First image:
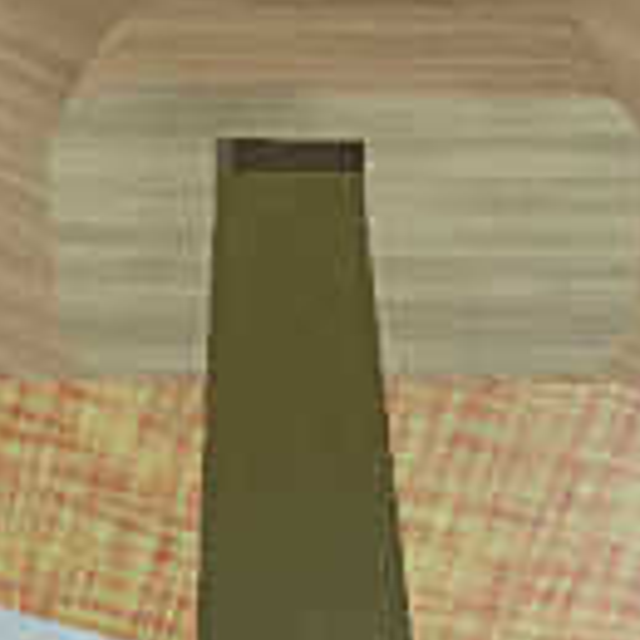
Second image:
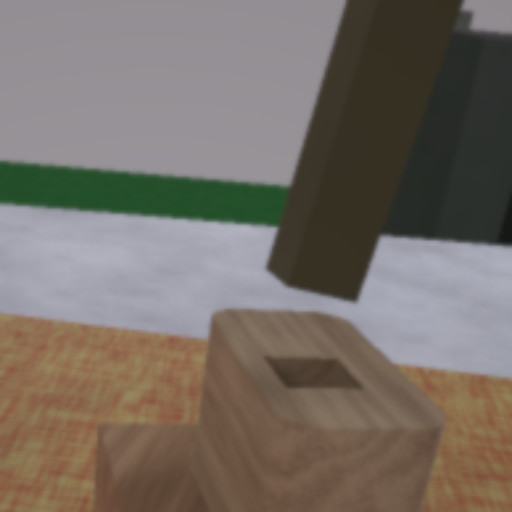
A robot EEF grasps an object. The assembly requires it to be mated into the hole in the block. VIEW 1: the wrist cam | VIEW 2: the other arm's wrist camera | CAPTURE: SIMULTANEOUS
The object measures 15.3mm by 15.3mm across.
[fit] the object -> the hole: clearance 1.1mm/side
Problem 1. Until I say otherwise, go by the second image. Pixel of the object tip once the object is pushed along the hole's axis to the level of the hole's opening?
(294, 370)
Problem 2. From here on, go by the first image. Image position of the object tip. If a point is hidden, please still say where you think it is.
(289, 234)
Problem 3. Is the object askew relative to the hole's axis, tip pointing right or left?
left
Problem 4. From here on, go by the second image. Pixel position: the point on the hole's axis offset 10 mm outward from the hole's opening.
(321, 327)
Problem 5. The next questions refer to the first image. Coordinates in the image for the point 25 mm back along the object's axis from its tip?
(293, 370)
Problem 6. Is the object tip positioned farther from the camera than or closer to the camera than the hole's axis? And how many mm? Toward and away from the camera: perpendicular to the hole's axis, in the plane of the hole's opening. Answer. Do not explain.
3.9 mm closer
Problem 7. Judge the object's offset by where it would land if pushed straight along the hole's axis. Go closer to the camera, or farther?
Farther.
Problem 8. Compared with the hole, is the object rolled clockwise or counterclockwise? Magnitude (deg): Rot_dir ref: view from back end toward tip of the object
0°
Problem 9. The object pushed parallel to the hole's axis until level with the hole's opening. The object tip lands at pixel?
(296, 178)
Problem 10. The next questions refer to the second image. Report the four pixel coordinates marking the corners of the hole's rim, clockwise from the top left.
(263, 356), (337, 358), (364, 388), (285, 387)
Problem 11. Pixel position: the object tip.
(310, 285)
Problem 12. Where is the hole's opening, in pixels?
(312, 372)
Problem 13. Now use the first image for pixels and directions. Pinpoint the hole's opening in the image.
(288, 209)
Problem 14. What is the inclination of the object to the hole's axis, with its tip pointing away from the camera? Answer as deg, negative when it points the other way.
-9
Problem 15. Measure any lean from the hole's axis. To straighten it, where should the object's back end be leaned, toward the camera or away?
It should be leaned toward the camera.
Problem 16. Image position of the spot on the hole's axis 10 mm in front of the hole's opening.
(284, 240)
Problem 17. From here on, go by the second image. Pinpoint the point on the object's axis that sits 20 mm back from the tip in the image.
(343, 183)
